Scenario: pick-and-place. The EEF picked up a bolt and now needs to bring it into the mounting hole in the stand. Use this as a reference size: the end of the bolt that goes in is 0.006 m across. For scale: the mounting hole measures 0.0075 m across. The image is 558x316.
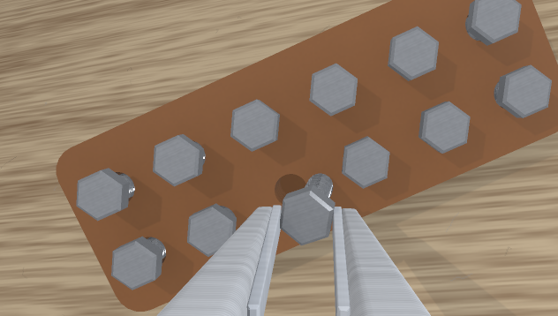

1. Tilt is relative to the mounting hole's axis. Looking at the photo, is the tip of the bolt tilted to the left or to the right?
To the right.
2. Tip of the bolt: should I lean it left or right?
Left.
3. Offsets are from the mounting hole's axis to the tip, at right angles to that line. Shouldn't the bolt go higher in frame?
No
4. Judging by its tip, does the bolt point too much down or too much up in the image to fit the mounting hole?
up
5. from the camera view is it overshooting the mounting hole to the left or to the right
to the right
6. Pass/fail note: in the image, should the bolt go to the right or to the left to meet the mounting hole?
To the left
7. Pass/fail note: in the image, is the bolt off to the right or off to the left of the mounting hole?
Off to the right
